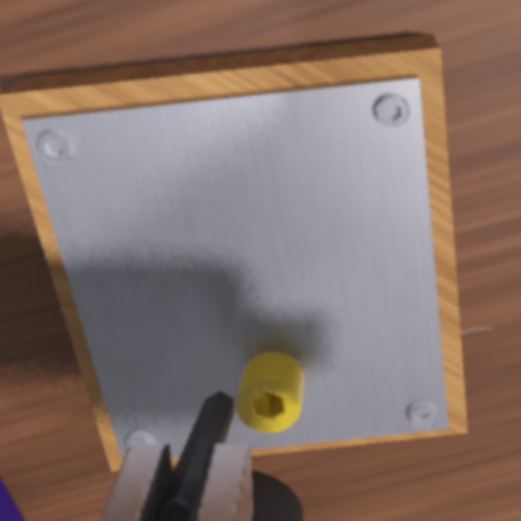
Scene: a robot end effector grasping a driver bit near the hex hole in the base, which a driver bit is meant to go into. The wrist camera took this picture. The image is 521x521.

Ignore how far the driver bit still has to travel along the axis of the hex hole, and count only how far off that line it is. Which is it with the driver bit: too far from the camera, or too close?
Too close to the camera, 1.3 mm.
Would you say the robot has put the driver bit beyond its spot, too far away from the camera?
No
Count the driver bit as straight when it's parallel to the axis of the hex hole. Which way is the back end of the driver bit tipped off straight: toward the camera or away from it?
The back end is tipped toward the camera.
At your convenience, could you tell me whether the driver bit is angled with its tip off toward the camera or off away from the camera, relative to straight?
Away
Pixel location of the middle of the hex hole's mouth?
(268, 406)
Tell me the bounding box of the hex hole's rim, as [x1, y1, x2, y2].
[252, 394, 283, 419]
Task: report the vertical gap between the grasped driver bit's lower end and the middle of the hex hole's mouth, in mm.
3.2 mm
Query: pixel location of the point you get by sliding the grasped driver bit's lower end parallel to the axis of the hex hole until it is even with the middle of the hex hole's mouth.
(222, 394)
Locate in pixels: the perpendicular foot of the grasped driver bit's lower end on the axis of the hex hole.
(266, 418)
